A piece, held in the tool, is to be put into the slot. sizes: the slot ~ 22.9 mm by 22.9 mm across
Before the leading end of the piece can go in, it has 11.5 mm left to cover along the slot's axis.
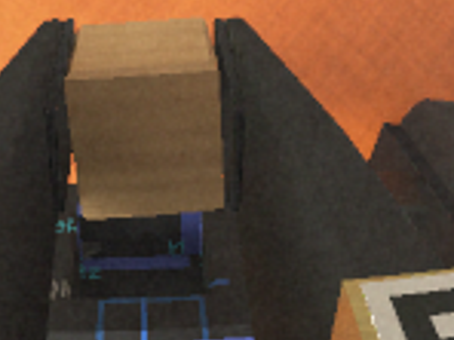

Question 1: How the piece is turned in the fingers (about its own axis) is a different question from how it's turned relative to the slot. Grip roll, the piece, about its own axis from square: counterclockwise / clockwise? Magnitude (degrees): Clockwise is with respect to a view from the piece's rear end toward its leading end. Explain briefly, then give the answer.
Across its leading end, its midline runs from (93, 185) to (212, 177)
Square in the fingers, that would run from (93, 185) to (212, 177)
So it's rolled about 0°
=> 0°

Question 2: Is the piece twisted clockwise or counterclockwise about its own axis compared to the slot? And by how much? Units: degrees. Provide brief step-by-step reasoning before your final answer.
Across its leading end, its midline runs from (93, 185) to (212, 177)
Matched to the slot, that would run from (93, 186) to (212, 177)
So it's rolled about 1° clockwise
=> Clockwise, 1°

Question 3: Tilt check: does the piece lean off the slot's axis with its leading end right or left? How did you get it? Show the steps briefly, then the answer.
Leading end at (152, 182)
20 mm back along its center line: (143, 75)
If it were straight, that would be at (148, 77)
The difference has a component of 5.2 px left
At about 6.31 px/mm, that's 5.2 / 6.31 = 0.8 mm
Its rear end leans asin(0.8 / 20) = 2° that way, so its leading end points right
=> Right

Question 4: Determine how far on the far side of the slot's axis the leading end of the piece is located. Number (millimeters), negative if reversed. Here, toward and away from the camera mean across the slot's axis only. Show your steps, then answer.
Leading end at (152, 182), slot at (139, 249)
Gap along the axis ≈ 11.5 mm
Pushed straight in, it lands at (154, 234)
Its miss has a component of 14.0 px away from the camera
Scale that way ≈ 3.52 px/mm
Offset = 14.0 / 3.52 = 4.0 mm
=> 4.0
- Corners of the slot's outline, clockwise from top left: (77, 211), (200, 207), (211, 290), (69, 294)
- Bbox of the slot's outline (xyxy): [69, 207, 211, 294]
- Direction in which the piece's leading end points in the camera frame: [0.06, 0.96, 0.28]
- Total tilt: 4°
